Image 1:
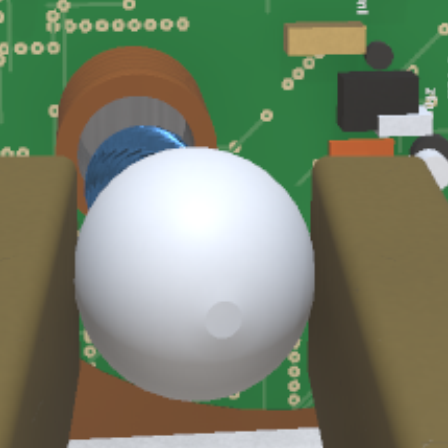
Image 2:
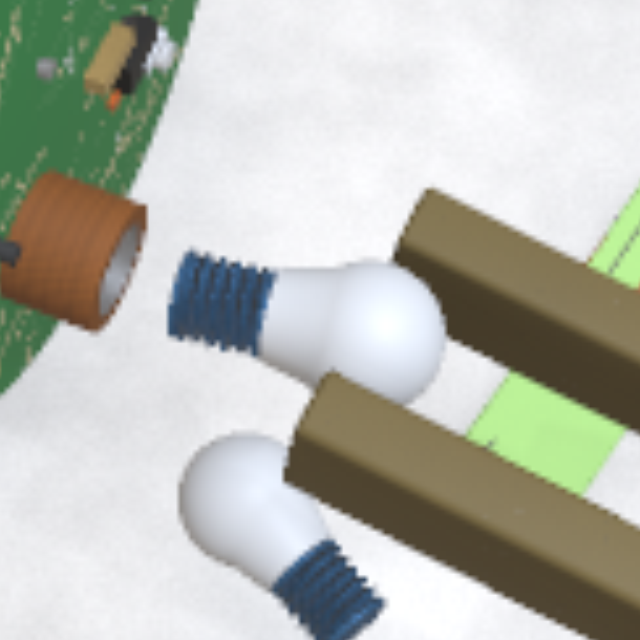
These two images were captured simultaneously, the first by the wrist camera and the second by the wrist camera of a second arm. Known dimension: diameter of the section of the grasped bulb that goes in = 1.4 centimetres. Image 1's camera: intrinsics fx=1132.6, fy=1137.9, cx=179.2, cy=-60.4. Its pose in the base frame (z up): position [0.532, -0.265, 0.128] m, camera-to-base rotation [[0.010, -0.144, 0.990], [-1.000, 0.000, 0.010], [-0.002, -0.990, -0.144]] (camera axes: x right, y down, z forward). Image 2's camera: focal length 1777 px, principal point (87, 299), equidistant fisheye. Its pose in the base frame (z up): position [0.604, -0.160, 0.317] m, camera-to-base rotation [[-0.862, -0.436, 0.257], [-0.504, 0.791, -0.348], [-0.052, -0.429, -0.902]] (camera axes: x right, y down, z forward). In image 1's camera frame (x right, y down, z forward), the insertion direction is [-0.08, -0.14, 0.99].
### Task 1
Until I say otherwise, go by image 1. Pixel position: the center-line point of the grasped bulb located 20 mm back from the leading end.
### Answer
(175, 238)

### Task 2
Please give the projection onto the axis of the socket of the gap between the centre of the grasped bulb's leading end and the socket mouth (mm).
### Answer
9.7

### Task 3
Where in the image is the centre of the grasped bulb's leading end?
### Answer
(140, 180)

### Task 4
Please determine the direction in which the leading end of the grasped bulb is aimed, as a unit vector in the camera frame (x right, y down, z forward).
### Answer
[-0.21, -0.08, 0.97]

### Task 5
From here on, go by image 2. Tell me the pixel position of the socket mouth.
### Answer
(119, 269)

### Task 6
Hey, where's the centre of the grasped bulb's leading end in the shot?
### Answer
(179, 292)

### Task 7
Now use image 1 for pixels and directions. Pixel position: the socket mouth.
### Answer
(136, 153)

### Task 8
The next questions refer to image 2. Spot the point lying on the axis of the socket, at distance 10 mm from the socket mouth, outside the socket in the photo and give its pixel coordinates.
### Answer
(181, 293)

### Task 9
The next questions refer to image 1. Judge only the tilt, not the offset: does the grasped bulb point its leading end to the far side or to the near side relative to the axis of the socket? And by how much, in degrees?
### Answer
2° to the far side

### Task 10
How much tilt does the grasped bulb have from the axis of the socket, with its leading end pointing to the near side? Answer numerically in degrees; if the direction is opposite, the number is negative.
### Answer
-2

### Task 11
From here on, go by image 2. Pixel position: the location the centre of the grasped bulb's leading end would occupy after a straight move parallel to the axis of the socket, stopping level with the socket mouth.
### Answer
(119, 269)

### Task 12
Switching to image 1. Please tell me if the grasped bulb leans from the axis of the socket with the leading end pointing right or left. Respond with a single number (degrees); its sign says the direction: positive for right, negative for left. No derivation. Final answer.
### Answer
-7

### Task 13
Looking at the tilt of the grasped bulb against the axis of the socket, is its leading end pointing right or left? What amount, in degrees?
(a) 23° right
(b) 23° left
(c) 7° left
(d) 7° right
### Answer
c

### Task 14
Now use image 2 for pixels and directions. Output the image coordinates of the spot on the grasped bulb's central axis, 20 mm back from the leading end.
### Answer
(310, 324)

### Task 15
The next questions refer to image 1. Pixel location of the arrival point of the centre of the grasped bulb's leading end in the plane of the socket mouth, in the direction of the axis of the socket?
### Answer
(136, 153)

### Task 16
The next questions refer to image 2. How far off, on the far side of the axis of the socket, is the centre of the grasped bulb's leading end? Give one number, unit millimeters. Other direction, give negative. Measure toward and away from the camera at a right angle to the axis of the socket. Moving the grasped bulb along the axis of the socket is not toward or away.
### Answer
0.0
